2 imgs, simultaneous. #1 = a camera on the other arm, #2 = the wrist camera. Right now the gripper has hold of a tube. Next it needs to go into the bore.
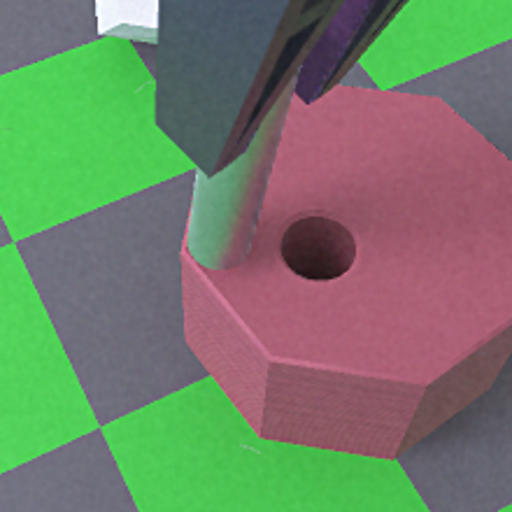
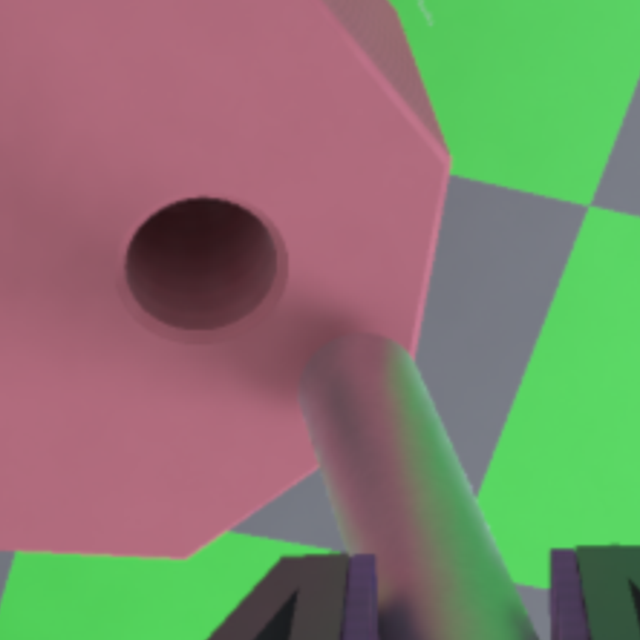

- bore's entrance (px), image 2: (202, 269)
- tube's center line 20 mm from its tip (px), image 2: (401, 498)

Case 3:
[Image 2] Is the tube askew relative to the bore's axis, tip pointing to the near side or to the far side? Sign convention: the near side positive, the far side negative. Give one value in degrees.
-7.8
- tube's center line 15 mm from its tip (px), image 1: (228, 193)
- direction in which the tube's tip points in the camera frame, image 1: [-0.06, 0.46, 0.89]

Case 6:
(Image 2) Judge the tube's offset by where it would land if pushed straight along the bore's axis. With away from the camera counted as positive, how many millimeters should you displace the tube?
-12 mm

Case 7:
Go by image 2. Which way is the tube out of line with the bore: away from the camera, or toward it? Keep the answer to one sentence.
It is out of line away from the camera.
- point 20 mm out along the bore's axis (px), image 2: (222, 404)
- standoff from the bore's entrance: 3 mm
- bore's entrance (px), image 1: (318, 245)
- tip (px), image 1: (219, 240)
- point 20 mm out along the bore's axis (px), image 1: (332, 167)
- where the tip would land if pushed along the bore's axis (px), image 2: (354, 370)

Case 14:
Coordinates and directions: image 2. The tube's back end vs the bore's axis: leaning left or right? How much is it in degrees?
2.5° right
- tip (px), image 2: (359, 389)

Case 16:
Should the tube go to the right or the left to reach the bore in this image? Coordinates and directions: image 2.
The left

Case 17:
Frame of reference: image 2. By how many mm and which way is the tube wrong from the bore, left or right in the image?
10 mm right
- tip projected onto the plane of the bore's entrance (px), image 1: (218, 251)

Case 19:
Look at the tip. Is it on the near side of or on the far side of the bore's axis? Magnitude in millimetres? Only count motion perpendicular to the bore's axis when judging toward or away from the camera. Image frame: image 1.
3 mm to the near side
